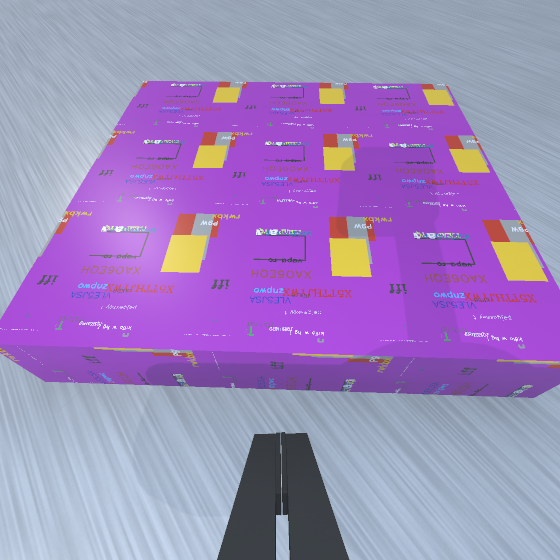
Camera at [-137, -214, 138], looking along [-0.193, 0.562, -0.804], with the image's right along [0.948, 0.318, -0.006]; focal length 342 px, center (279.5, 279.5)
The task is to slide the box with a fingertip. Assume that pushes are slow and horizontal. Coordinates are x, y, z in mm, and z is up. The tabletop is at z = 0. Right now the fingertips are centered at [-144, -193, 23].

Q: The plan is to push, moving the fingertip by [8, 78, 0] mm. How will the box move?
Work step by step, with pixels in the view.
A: The push goes from [280, 441] to [355, 264].
In the view, it goes mostly up.
The center of mass is at [290, 200]. Projected to the push's height, it's at [290, 192].
The push's line passes right of the center of mass.
Pushing up, right of the center of mass, turns it counterclockwise.
Answer: It slides, and turns counterclockwise by about 15° (seen from above).
